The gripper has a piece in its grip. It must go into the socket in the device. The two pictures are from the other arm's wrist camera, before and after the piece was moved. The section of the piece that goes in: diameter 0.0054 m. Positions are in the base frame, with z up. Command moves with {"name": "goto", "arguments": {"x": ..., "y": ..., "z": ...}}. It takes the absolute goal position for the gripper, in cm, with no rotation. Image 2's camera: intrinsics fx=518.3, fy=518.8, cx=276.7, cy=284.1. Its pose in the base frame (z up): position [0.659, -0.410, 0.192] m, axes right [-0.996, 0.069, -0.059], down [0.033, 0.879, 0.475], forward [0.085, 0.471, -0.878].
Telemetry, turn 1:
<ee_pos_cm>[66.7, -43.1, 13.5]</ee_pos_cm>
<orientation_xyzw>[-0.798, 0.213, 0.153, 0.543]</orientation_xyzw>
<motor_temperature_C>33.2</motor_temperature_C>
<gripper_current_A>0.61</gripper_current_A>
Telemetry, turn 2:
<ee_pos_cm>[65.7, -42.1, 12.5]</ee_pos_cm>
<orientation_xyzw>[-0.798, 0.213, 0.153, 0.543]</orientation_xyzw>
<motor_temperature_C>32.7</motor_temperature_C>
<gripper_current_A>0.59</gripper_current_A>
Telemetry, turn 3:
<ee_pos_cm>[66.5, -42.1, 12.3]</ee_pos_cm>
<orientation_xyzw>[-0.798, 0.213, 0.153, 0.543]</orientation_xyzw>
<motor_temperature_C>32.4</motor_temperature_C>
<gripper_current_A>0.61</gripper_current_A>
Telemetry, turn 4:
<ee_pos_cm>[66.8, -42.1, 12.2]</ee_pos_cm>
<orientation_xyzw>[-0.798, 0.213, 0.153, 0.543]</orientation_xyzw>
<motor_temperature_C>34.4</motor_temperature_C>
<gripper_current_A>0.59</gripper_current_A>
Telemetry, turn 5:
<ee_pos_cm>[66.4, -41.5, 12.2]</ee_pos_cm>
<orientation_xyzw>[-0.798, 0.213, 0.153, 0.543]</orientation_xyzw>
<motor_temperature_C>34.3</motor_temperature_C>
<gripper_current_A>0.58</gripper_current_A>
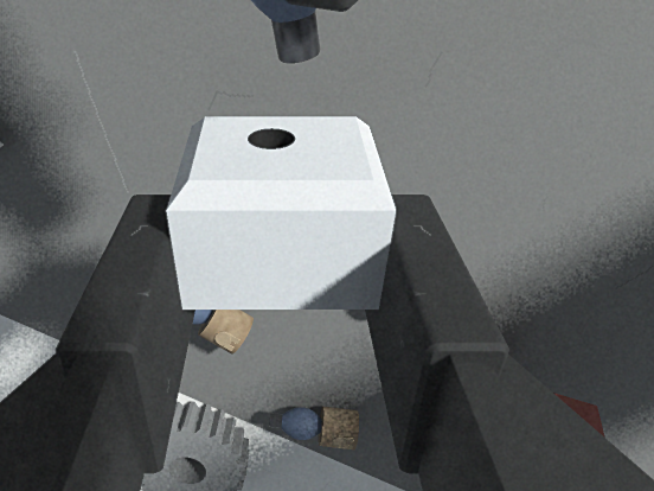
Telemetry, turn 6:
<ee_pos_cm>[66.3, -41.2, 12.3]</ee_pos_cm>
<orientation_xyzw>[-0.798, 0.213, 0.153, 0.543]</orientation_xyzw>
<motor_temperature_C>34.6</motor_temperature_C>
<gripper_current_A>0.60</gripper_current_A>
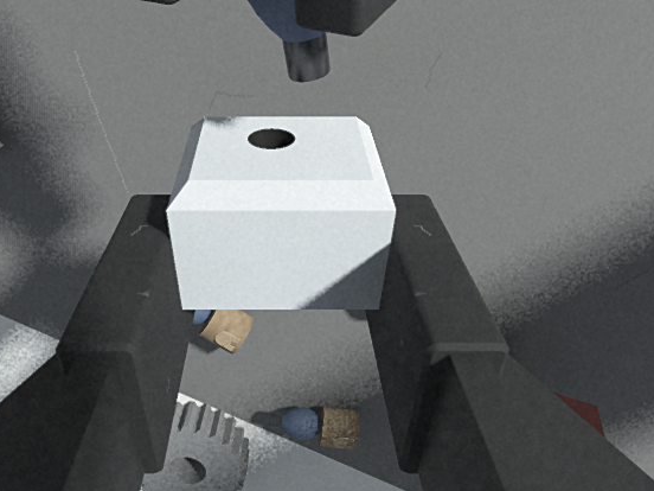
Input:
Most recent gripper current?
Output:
0.60 A
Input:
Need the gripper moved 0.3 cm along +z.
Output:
{"name": "goto", "arguments": {"x": 66.3, "y": -41.2, "z": 12.6}}
